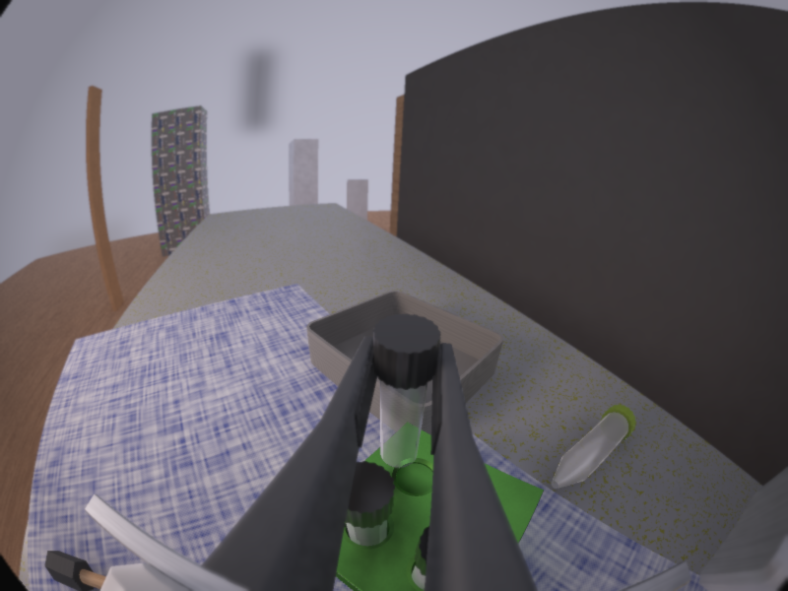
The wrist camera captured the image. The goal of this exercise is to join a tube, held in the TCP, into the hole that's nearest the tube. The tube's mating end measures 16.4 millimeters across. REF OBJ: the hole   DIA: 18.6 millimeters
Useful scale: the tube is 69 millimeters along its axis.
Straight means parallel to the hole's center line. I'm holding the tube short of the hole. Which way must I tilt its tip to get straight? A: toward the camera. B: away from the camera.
A

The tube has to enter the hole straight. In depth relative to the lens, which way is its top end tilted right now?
Toward the lens

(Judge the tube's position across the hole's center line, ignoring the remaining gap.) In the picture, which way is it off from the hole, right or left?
left

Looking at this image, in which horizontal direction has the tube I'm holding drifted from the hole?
To the left.

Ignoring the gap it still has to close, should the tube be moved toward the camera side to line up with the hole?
Yes

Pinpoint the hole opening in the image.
[415, 476]

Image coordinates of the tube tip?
[398, 453]

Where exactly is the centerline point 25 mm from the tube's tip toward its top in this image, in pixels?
[401, 421]

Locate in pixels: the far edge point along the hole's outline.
[417, 460]

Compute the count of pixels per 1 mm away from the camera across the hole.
1.7

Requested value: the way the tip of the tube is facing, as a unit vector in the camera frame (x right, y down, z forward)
[-0.04, 0.89, 0.45]

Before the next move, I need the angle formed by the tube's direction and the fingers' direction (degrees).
90.0

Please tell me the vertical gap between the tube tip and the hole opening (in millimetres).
12.4

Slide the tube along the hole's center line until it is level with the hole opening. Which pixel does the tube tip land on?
[397, 467]

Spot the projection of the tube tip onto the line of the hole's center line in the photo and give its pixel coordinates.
[418, 462]
